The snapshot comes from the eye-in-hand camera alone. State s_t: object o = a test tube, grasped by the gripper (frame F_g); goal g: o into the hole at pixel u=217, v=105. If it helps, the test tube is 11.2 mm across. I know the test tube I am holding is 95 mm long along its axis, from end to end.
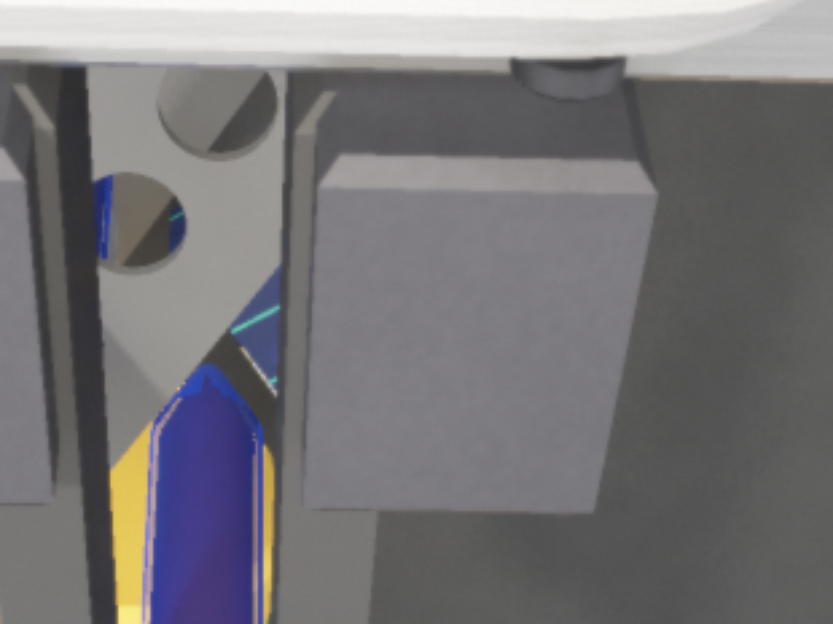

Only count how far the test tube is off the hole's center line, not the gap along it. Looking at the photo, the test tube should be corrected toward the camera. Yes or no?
Yes
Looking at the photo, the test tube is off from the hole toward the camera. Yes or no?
No
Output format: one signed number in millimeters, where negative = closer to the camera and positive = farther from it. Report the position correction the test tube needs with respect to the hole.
-17.0
